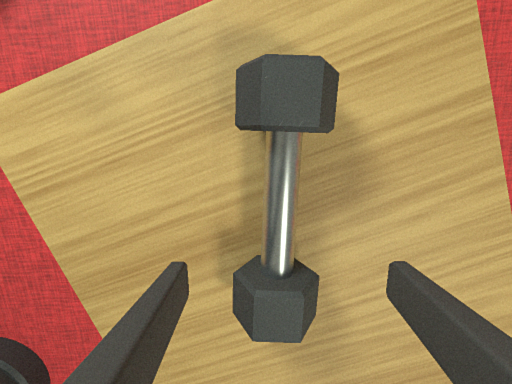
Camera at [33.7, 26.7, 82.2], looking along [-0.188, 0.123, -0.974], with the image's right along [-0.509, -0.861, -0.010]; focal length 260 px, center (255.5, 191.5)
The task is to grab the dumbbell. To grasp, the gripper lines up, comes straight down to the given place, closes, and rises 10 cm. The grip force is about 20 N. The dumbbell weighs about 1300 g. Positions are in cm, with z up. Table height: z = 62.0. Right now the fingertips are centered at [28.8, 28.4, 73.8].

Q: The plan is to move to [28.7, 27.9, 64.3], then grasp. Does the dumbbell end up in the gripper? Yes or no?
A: Yes

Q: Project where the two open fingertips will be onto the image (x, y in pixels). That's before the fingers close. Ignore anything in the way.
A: [230, 203] and [329, 203]

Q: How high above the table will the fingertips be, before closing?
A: 2.3 cm
